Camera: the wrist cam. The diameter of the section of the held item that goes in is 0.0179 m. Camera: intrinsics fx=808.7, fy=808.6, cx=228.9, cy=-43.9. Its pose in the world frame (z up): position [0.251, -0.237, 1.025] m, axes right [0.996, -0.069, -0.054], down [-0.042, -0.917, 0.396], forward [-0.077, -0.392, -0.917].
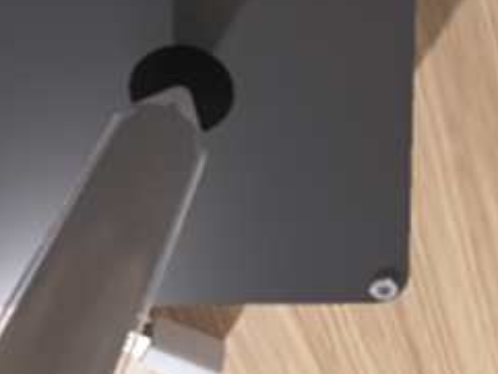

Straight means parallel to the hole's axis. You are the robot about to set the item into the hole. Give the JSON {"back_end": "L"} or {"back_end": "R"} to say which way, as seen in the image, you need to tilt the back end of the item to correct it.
{"back_end": "R"}

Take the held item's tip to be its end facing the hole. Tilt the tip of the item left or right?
Left

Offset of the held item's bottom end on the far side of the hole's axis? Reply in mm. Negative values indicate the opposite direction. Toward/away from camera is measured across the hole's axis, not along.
-0.1

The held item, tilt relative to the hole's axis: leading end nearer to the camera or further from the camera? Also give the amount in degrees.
Nearer, 2°

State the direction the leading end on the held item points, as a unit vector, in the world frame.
[0.15, -0.01, -0.99]

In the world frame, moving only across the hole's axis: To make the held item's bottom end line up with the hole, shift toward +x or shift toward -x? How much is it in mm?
+x, 0.1 mm

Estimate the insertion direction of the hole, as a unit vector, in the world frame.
[0.00, 0.00, -1.00]

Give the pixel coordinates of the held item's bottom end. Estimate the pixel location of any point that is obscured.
(179, 96)

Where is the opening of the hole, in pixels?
(181, 91)

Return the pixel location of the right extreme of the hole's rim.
(233, 101)

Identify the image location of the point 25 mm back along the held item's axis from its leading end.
(140, 179)

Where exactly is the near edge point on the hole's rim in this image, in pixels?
(190, 45)

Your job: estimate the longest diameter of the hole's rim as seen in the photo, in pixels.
107 px

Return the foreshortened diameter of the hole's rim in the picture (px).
90 px

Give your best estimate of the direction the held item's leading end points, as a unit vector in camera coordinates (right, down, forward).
[0.20, -0.39, 0.90]

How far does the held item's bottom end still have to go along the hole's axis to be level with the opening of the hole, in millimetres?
2.0 mm

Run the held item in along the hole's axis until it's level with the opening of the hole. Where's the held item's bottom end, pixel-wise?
(180, 90)

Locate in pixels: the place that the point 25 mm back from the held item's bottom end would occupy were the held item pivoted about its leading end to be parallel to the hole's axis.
(162, 180)

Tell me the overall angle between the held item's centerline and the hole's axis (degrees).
9°
